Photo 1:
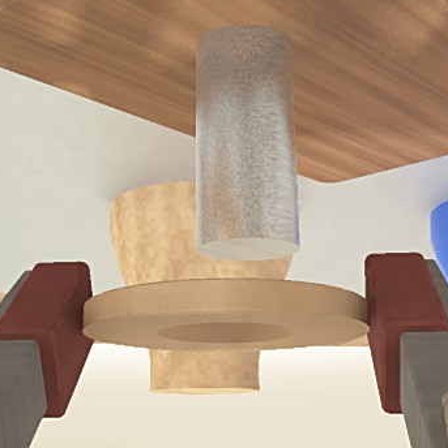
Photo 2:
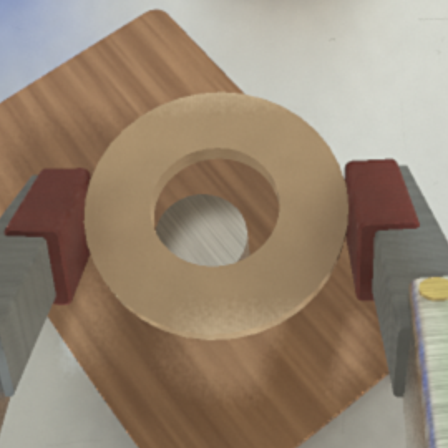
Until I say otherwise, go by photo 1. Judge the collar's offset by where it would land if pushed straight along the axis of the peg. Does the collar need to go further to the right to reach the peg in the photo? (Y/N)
Y
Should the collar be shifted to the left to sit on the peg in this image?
No
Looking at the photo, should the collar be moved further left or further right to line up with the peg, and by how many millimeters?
Further right, 3.6 mm
